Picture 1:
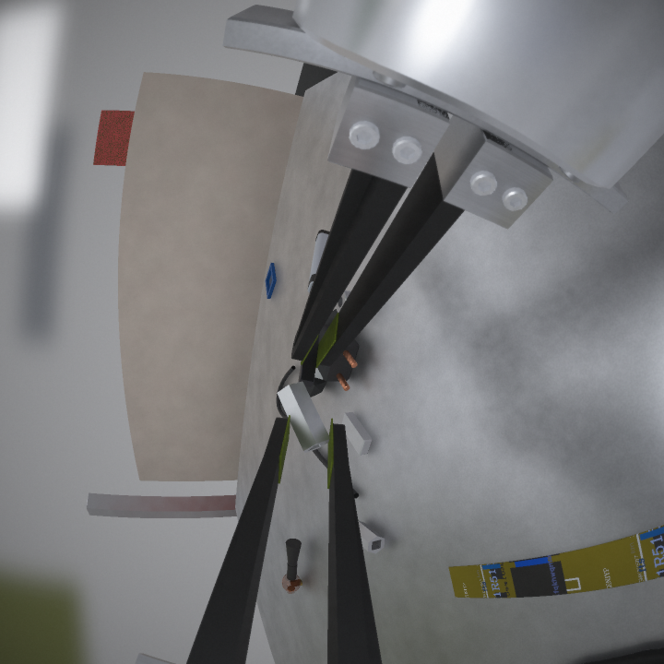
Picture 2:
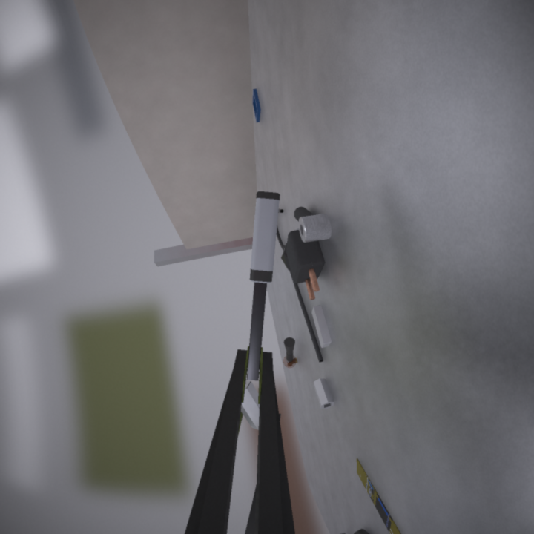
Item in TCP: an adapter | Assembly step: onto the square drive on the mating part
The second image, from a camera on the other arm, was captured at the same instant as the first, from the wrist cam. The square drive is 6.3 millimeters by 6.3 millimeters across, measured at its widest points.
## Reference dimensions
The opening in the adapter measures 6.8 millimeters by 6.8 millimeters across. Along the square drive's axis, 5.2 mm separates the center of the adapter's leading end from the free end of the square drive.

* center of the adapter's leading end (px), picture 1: (290, 389)
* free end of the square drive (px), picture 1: (305, 383)
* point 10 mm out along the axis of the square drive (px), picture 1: (303, 403)
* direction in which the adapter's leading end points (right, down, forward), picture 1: [-0.43, -0.80, 0.41]
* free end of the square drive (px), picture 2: (252, 377)
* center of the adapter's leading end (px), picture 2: (239, 386)
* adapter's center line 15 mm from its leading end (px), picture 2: (252, 406)
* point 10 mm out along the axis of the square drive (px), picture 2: (251, 392)
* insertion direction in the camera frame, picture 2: [0.09, -0.99, -0.14]
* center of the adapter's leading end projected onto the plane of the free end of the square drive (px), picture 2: (240, 378)
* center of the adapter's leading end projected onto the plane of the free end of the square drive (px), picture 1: (292, 378)
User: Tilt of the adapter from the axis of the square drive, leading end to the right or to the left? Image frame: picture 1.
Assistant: left
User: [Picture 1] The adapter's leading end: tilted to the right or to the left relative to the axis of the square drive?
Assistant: left
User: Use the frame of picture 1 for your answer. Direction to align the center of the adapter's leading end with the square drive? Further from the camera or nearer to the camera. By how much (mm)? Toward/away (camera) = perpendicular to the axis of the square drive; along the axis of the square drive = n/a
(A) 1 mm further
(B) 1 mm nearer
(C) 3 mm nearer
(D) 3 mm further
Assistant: D
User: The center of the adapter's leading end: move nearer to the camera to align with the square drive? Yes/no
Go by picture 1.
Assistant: no
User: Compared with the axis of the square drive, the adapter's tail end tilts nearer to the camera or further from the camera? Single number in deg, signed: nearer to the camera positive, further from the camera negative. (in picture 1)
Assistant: -1
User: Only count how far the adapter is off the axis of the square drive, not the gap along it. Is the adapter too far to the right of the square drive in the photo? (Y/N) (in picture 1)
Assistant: N
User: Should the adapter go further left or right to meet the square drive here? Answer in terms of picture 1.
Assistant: right
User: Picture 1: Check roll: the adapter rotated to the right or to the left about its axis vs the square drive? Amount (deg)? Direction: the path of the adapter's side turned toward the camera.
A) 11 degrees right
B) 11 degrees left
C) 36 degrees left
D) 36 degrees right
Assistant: A
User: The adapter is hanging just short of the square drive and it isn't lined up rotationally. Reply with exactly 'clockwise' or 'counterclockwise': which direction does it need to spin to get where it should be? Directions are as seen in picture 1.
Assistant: counterclockwise
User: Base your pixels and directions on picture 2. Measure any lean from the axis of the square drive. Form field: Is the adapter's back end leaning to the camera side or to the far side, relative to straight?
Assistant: The back end leans 5° to the camera side.
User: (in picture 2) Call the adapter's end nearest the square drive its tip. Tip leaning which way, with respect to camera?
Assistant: Away from the camera.
